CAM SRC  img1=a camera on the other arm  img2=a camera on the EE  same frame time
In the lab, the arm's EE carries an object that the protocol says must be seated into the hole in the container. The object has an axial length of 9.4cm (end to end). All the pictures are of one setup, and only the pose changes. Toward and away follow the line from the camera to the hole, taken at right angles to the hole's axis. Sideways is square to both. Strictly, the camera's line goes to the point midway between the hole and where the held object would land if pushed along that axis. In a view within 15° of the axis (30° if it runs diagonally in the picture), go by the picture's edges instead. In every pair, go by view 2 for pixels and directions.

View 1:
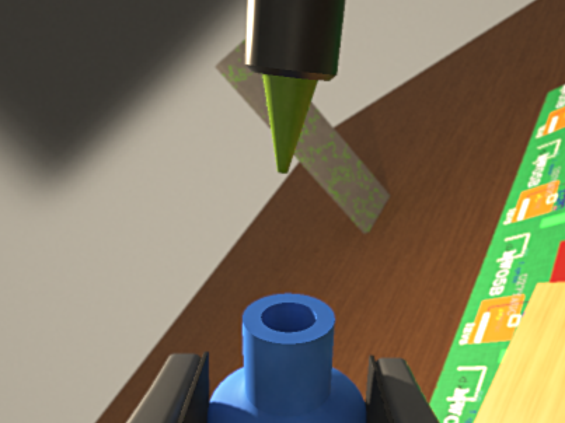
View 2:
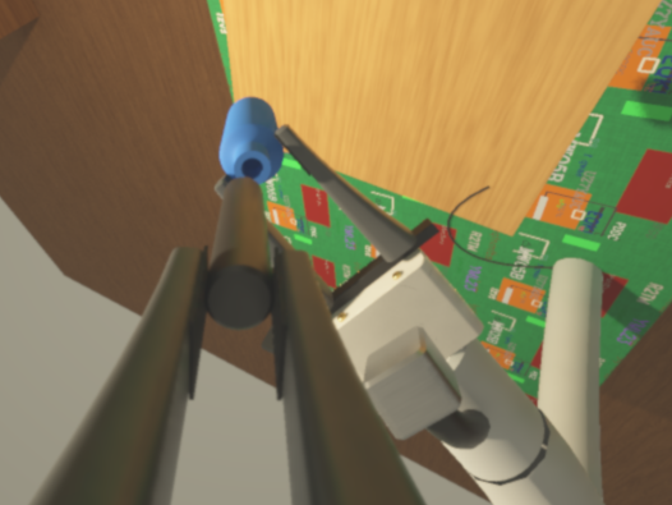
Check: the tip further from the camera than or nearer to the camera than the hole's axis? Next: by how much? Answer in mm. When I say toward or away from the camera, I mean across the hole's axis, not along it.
1.8 mm nearer
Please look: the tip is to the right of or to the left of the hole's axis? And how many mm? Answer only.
3.5 mm left
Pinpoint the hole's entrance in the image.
(252, 168)
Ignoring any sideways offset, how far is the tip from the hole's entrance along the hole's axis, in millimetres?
26.3 mm

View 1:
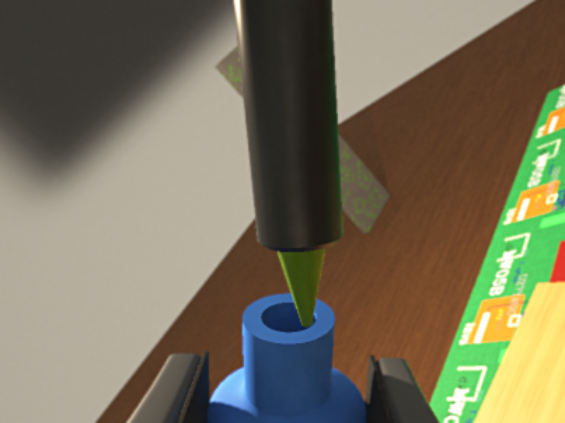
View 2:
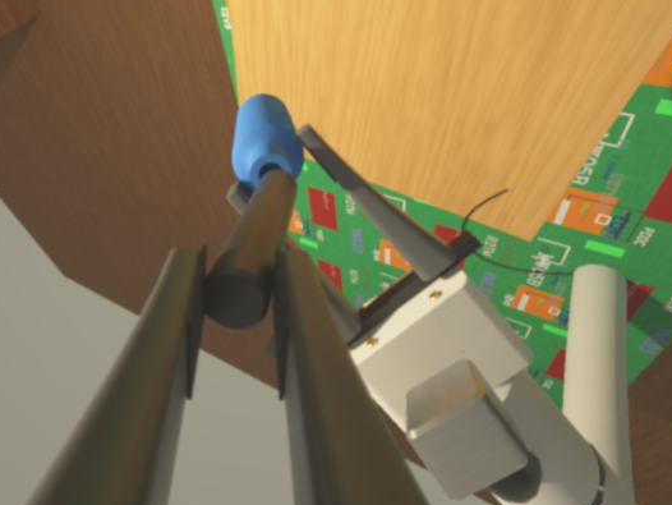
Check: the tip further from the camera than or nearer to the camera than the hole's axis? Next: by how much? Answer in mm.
1.4 mm further
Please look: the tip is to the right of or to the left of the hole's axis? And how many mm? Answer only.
4.8 mm right
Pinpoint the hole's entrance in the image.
(270, 174)
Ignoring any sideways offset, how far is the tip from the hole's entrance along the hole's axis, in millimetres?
0.7 mm

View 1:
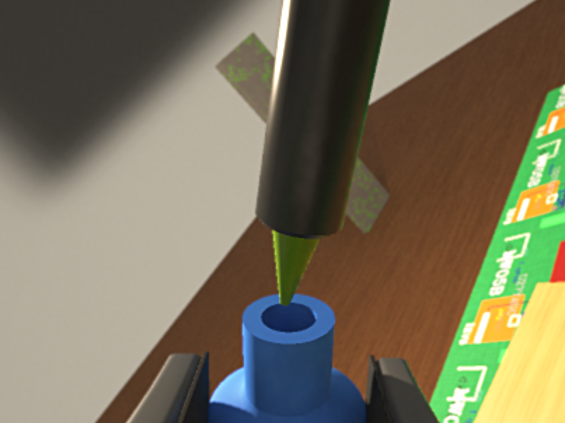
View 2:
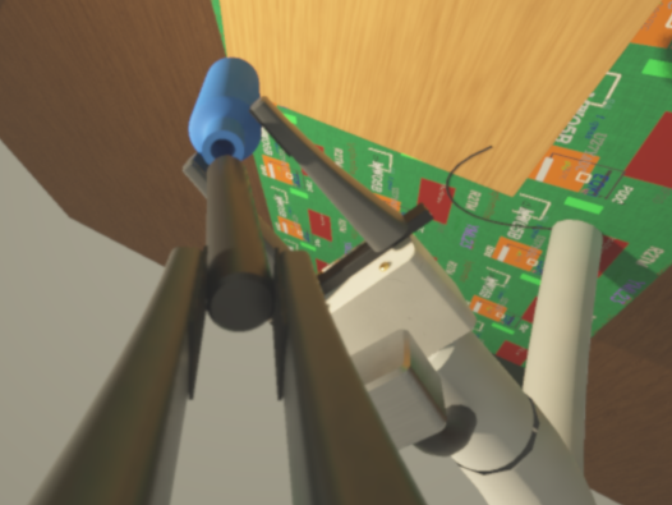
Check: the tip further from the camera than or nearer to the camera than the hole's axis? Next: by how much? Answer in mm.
2.2 mm further
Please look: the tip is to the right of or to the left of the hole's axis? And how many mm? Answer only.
1.6 mm right
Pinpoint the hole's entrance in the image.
(222, 150)
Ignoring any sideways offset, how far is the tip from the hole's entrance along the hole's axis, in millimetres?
4.5 mm

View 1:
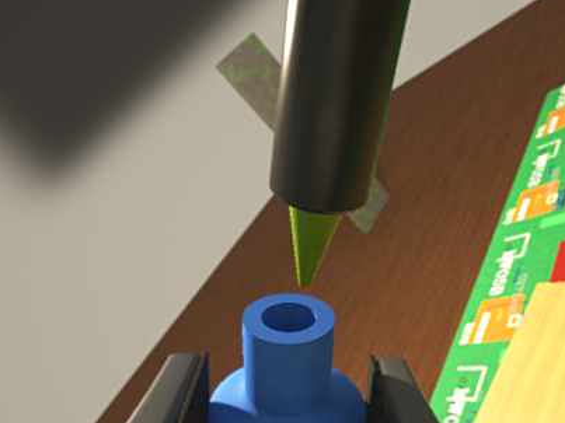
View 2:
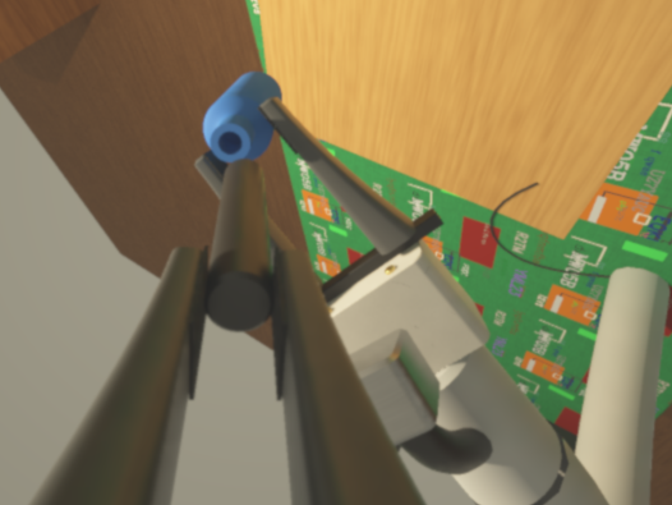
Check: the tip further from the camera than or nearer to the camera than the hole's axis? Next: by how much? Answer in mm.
1.0 mm further
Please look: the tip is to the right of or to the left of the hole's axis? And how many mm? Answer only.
9.1 mm right
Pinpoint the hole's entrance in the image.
(230, 143)
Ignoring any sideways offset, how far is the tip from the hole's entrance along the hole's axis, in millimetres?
11.7 mm

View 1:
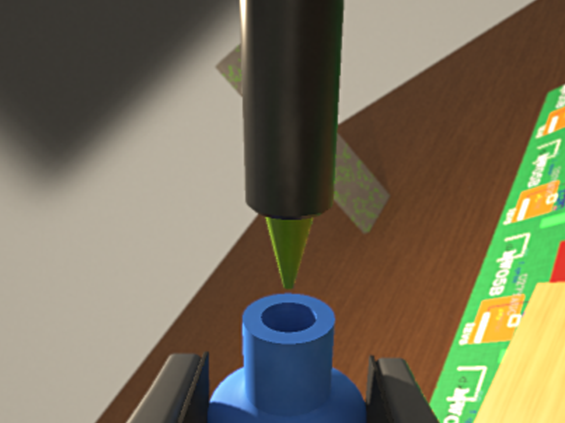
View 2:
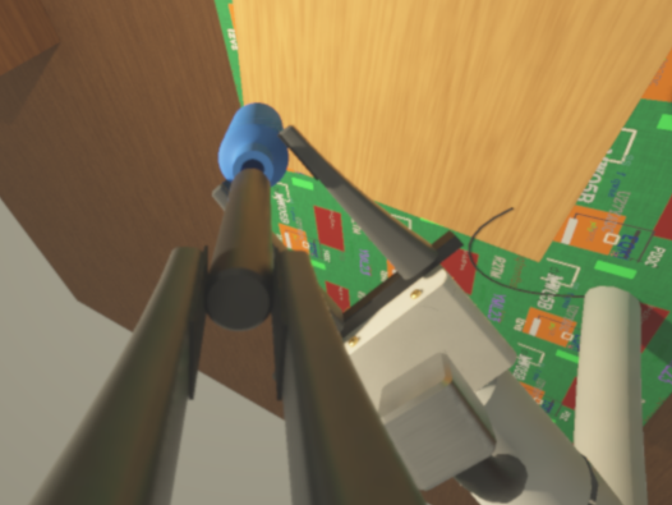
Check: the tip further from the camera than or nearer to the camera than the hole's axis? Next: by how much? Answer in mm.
0.2 mm further
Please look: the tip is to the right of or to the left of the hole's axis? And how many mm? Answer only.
0.0 mm
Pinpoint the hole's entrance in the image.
(252, 170)
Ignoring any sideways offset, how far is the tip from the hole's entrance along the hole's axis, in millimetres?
6.4 mm

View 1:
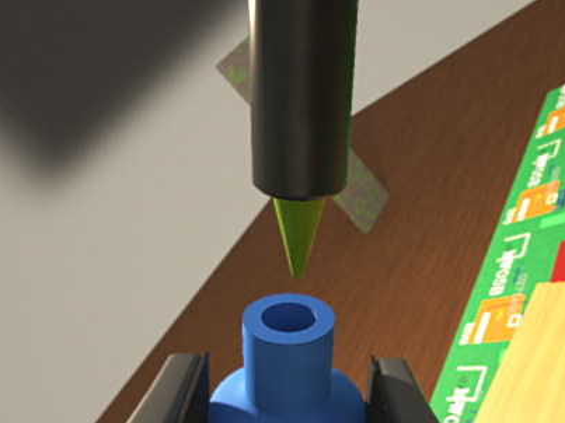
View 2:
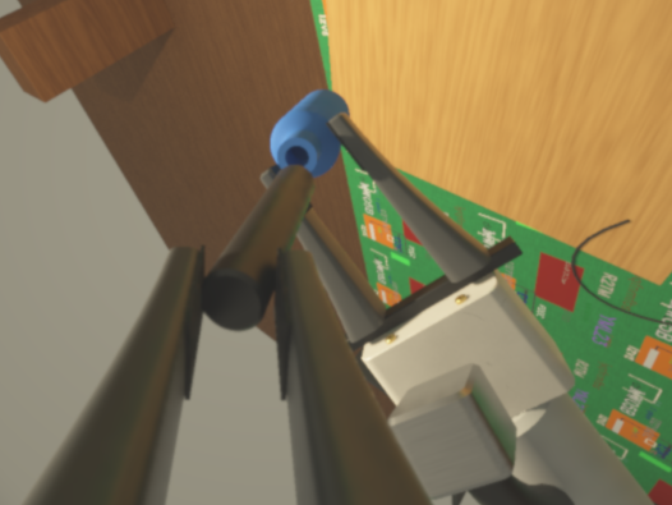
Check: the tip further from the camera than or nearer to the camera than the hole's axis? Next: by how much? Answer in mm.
0.2 mm further
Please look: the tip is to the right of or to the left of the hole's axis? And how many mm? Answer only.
4.6 mm right
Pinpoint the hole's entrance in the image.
(296, 157)
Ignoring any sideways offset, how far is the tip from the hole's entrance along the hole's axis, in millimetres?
11.0 mm
